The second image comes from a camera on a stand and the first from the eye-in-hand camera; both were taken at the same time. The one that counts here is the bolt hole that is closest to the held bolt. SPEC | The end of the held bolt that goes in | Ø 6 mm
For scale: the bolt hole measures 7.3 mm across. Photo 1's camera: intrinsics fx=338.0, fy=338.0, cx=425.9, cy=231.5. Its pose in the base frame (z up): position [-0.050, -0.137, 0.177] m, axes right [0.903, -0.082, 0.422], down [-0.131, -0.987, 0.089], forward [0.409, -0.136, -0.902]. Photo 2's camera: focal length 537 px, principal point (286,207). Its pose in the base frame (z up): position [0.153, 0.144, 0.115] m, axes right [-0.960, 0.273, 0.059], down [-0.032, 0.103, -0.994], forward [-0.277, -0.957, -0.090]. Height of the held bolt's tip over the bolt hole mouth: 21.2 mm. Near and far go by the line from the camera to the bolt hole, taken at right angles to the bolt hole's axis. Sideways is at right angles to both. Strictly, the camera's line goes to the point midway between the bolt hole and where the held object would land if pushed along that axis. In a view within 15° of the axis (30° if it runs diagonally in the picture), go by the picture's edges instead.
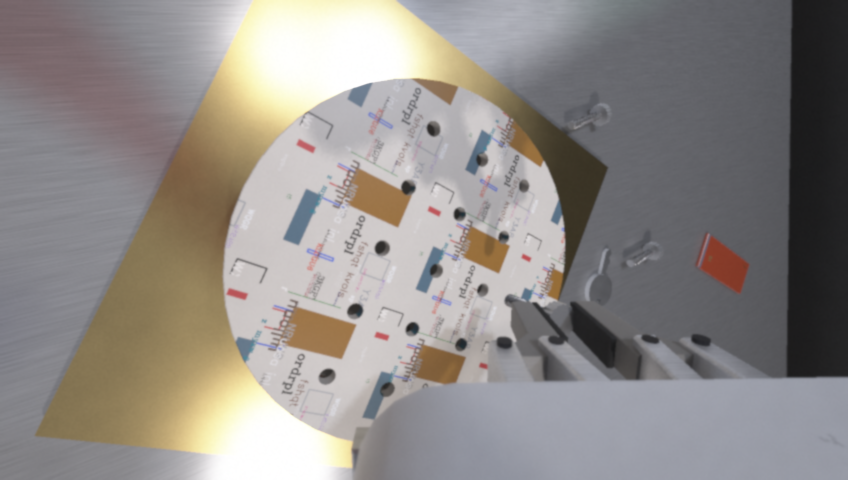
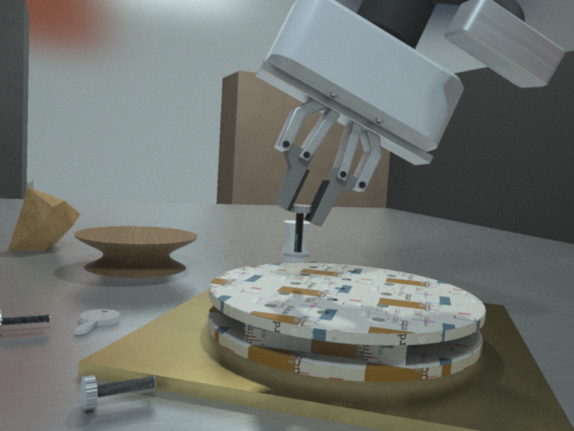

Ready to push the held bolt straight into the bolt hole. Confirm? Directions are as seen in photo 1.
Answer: Not yet. Move the held bolt 0.6 mm toward the bottom of the picture. Then slide it straight in.
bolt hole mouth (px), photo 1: (482,290)
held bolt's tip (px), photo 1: (508,299)
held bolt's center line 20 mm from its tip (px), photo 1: (540,313)
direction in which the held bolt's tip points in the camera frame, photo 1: [-0.42, -0.09, 0.90]
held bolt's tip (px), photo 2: (297,252)
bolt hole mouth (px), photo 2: (295,283)
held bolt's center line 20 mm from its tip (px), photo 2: (299,222)
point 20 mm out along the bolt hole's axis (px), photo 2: (297,253)
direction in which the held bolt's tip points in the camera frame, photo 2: [-0.06, 0.99, 0.09]
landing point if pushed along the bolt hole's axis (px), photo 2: (295,283)
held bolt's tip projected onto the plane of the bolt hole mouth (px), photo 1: (482,289)
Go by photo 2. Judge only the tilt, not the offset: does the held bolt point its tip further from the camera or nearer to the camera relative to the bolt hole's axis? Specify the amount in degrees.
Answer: 0 deg
